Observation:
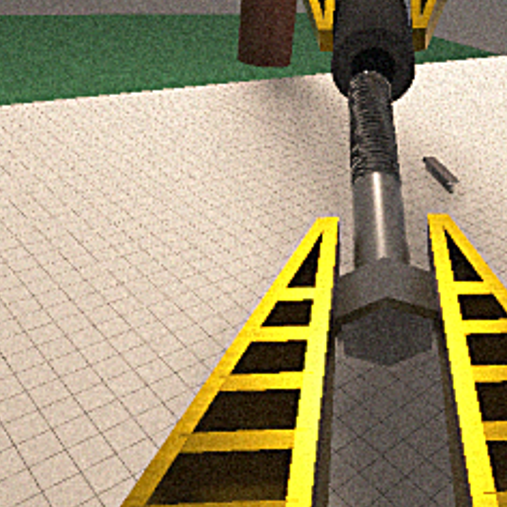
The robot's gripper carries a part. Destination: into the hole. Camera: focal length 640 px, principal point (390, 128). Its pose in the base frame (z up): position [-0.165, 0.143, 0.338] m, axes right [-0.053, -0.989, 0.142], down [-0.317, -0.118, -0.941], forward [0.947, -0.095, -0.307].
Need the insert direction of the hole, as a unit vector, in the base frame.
[0.99, 0.00, 0.17]

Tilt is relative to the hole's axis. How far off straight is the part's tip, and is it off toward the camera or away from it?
11°, toward the camera

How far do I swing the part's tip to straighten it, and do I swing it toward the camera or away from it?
11°, away from the camera

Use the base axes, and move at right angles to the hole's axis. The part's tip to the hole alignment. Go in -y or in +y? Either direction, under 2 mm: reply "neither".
neither

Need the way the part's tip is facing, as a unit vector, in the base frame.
[0.94, 0.07, 0.34]

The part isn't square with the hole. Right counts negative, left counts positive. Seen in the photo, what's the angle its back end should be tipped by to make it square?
2°

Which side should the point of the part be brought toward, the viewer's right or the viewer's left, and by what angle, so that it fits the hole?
The viewer's right, 2°

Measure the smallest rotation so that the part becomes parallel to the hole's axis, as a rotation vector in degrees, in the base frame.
[1, 10, -4]
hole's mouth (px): (373, 69)
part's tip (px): (369, 88)
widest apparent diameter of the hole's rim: 45 px
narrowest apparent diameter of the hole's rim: 42 px
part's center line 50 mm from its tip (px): (378, 219)
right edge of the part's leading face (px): (389, 87)
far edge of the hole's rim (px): (373, 89)
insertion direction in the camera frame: [-0.03, -0.47, 0.88]
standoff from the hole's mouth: 11.5 mm
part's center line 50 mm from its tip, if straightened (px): (368, 186)
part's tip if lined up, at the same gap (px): (373, 85)
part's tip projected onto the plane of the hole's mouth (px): (369, 72)
